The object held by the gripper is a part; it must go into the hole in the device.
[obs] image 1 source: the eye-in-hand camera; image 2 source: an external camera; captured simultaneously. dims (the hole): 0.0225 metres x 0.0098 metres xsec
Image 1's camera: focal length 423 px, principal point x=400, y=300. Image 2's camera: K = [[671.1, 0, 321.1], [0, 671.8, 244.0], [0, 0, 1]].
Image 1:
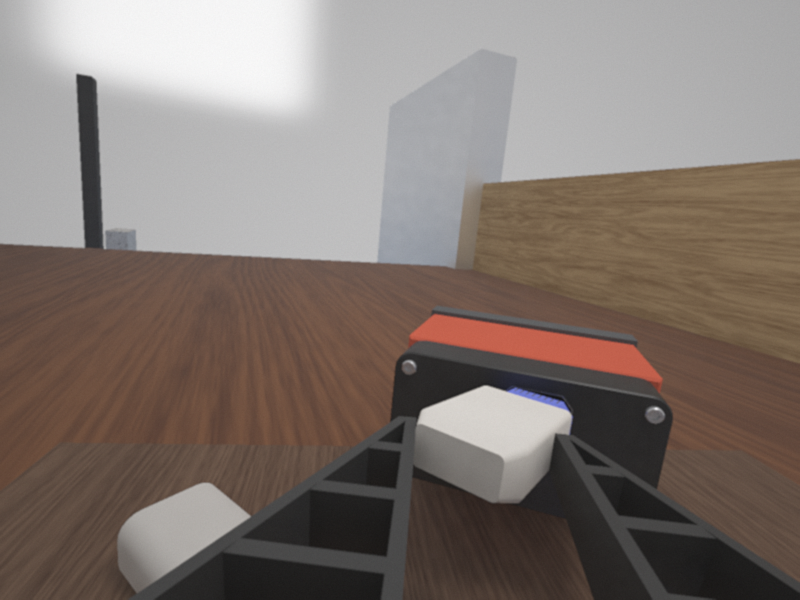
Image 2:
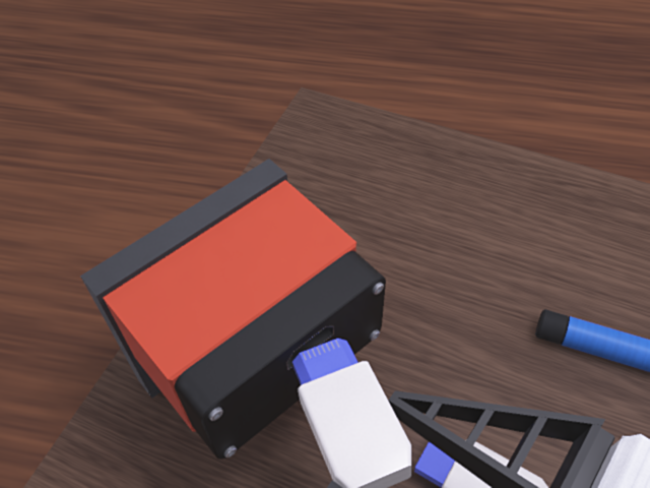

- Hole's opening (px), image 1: x=534, y=405
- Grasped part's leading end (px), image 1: x=536, y=408
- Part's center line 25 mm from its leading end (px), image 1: x=506, y=427
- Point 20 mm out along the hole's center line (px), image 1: x=534, y=433
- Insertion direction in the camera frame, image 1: [0.30, -0.16, 0.94]
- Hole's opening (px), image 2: x=310, y=345
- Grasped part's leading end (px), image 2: x=319, y=352
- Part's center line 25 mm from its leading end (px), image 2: x=345, y=407
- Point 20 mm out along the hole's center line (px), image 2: x=346, y=382
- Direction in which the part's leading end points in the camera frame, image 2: [-0.36, -0.67, 0.65]
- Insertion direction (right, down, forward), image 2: [-0.65, -0.59, 0.47]
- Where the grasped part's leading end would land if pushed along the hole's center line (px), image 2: x=311, y=343
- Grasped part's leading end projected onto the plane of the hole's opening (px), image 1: x=536, y=402
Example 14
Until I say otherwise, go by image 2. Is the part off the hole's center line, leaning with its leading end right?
Yes
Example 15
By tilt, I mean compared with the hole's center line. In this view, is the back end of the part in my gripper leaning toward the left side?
Yes
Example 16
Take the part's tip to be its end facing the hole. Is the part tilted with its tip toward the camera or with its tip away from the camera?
It's tilted 12° with its tip away from the camera.
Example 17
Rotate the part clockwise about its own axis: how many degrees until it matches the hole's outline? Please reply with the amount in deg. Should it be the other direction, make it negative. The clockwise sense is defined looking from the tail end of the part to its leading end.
0
